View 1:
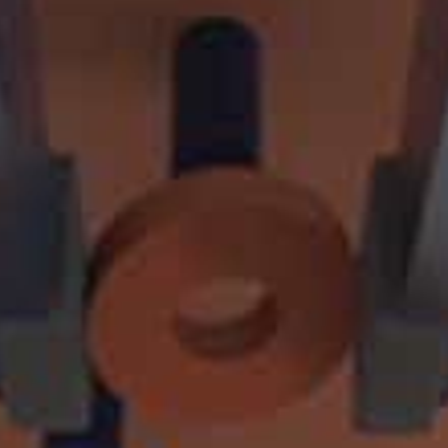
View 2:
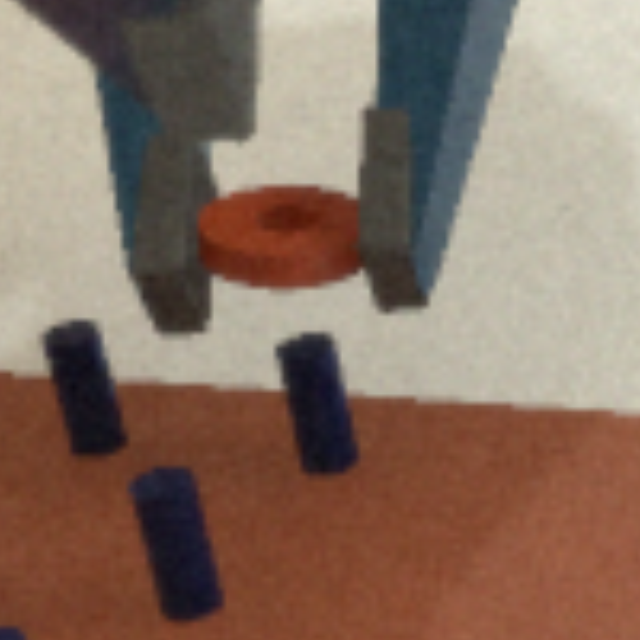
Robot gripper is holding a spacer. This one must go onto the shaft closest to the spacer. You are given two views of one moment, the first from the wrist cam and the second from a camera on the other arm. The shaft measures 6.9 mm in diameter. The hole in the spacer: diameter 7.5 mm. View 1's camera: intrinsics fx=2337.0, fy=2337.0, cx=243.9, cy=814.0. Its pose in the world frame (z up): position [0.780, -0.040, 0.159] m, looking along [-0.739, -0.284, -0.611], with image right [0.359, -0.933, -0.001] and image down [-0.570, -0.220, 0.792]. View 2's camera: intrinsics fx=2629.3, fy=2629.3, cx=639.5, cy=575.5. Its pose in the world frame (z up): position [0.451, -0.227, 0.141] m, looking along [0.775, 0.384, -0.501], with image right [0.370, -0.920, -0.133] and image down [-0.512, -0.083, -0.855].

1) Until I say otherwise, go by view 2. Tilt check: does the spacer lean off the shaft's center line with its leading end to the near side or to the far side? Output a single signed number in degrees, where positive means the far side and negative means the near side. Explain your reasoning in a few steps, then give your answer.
If it were straight, the spacer would be seen about 68° from end-on
It's seen about 66° from end-on
Its tail end leans 68 - 66 = 2° to the near side, so its leading end points to the far side
Answer: 2
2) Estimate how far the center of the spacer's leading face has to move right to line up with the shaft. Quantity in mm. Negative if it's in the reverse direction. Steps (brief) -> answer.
Leading end at (287, 254), shaft at (305, 345)
Gap along the axis ≈ 11.2 mm
Pushed straight on, it lands at (307, 346)
Its miss has a component of 1.9 px right
Scale that way ≈ 8.92 px/mm
Offset = 1.9 / 8.92 = 0.2 mm
Answer: -0.2
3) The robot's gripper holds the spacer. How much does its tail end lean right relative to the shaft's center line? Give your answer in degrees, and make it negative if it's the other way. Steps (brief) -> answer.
Leading end at (287, 254)
10 mm back along its center line: (283, 170)
If it were straight, that would be at (268, 170)
The difference has a component of 14.7 px right
At about 9.25 px/mm, that's 14.7 / 9.25 = 1.6 mm
Its tail end leans asin(1.6 / 10) = 9° that way, so its leading end points left
Answer: 9
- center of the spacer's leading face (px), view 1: (217, 280)
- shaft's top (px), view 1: (215, 178)
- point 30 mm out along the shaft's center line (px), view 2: (250, 94)
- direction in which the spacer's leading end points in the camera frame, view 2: [-0.03, 0.86, 0.51]
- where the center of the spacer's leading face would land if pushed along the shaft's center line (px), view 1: (218, 179)
